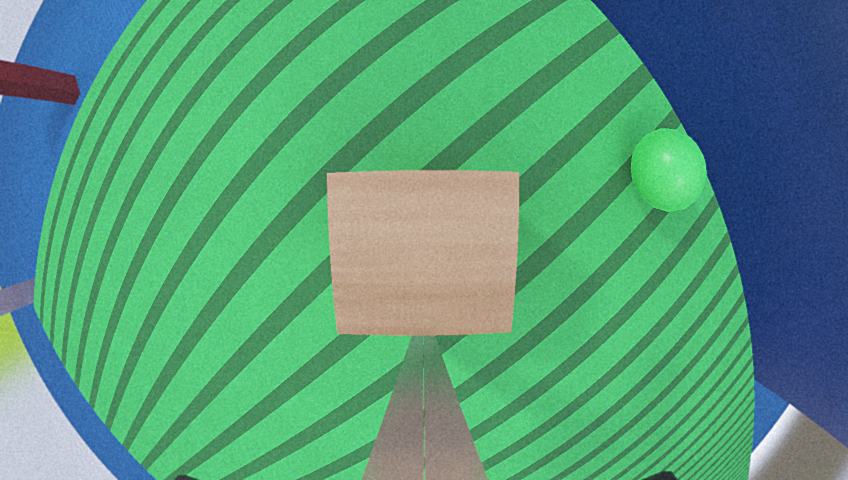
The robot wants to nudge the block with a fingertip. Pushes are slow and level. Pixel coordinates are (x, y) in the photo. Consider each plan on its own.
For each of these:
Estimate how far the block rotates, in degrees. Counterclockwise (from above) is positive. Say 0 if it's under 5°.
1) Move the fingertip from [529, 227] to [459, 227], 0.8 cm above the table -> 0
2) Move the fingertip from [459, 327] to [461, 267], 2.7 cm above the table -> 9
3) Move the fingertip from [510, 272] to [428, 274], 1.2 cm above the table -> -37
